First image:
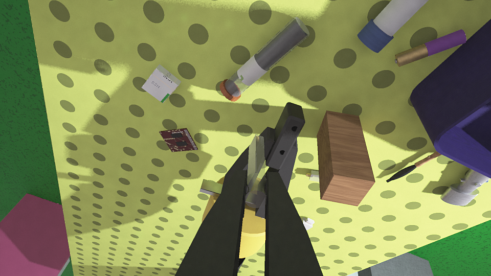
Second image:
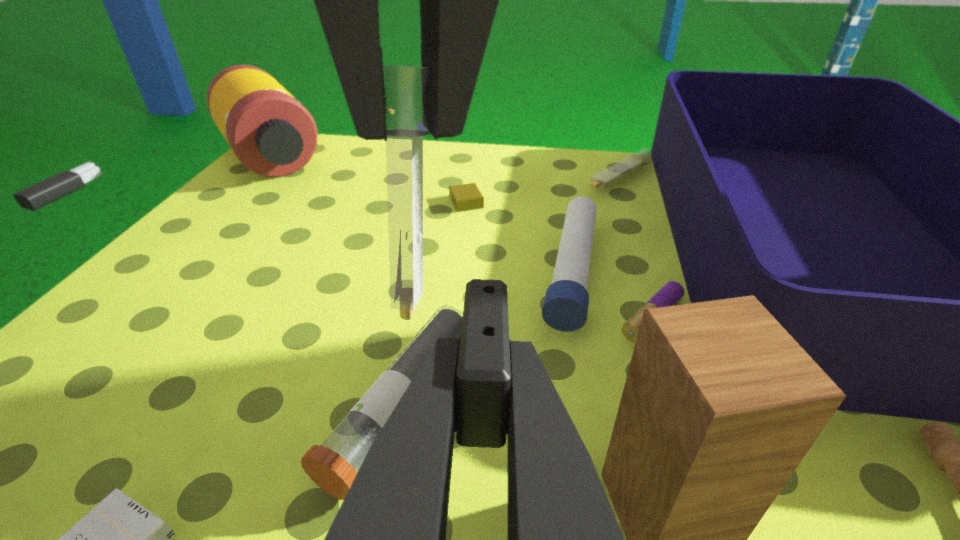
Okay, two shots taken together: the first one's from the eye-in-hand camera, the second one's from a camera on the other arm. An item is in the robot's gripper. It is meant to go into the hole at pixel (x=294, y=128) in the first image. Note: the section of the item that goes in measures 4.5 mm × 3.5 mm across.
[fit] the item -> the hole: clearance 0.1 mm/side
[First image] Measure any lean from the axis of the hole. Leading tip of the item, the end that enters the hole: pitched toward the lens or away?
Away
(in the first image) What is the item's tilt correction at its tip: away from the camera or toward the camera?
The tip needs 4° toward the camera.
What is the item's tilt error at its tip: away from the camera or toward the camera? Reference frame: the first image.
The tip is off by 4° away from the camera.
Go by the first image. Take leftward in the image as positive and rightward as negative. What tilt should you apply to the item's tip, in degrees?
-3°
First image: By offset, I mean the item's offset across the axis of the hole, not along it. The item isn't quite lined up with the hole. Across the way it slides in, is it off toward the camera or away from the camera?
away
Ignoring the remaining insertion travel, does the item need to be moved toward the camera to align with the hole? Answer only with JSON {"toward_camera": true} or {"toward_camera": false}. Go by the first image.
{"toward_camera": true}
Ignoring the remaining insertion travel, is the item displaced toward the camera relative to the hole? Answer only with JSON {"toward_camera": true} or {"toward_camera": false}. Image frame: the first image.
{"toward_camera": false}
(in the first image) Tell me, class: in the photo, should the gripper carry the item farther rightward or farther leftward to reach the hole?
It should carry it farther rightward.
